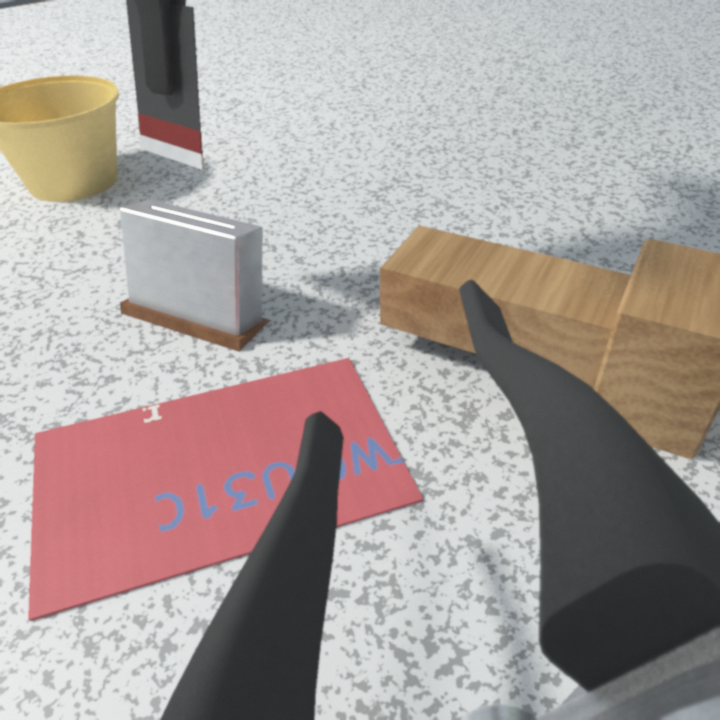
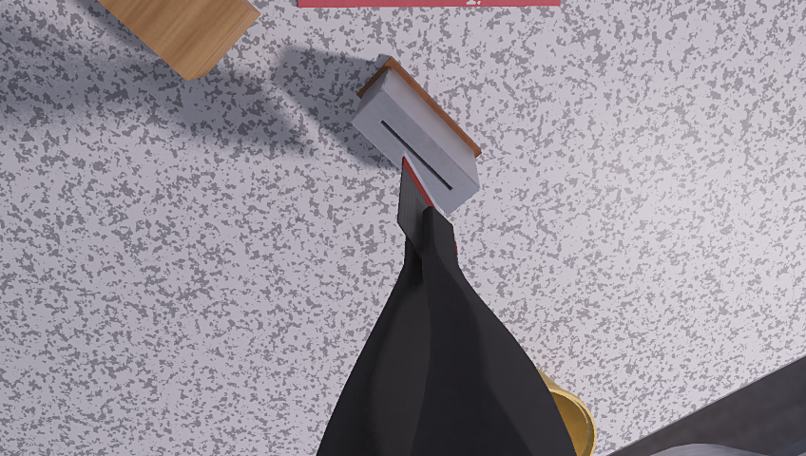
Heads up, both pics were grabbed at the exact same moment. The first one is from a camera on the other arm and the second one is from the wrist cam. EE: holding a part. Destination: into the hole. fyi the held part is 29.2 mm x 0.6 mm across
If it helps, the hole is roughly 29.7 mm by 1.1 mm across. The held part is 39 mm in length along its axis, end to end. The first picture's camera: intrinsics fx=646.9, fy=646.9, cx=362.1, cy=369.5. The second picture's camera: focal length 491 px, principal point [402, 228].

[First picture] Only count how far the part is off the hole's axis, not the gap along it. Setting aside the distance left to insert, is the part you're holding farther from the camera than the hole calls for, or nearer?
Farther
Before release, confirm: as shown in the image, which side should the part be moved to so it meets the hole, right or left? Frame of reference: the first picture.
Right
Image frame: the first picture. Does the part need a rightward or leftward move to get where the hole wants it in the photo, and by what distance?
Rightward, 5 mm
